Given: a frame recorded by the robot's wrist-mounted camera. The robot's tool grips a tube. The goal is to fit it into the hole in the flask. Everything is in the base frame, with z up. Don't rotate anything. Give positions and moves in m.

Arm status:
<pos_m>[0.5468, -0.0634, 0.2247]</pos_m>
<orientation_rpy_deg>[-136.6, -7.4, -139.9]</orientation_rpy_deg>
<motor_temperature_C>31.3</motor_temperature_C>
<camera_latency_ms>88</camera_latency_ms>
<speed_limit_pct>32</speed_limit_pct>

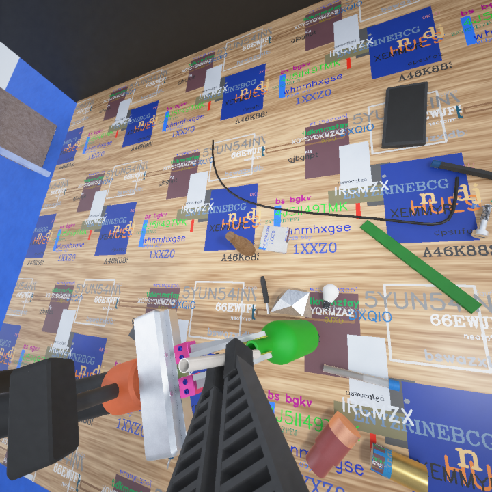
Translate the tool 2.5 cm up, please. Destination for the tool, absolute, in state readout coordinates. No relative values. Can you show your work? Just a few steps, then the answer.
Now at [0.5468, -0.0634, 0.2247]
Move by [0.0000, 0.0000, 0.0250]
x: 0.5468 + 0.0000 = 0.5468
y: -0.0634 + 0.0000 = -0.0634
z: 0.2247 + 0.0250 = 0.2497
Final answer: [0.5468, -0.0634, 0.2497]
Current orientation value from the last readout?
[-136.6, -7.4, -139.9]
